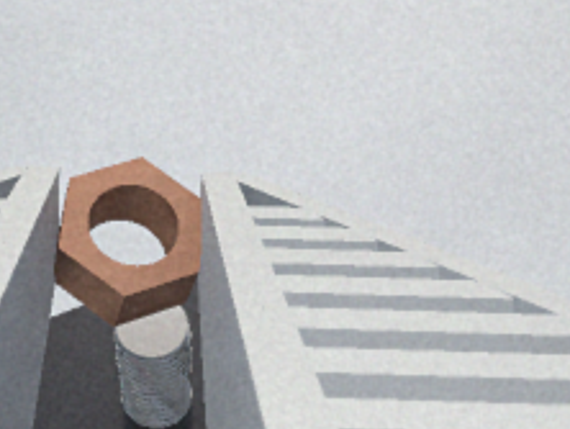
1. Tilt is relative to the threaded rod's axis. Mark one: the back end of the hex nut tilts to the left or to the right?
right

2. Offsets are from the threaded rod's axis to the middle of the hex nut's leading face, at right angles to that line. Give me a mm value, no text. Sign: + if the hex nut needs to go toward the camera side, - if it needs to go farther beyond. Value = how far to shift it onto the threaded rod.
0.7

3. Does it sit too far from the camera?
Yes.

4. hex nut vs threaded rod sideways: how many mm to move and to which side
2.3 mm, right

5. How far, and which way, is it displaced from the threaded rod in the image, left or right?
2.3 mm left

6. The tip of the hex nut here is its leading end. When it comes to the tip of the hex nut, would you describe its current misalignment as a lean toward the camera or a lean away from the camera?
Away

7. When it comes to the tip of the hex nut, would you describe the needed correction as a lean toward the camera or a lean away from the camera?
Toward
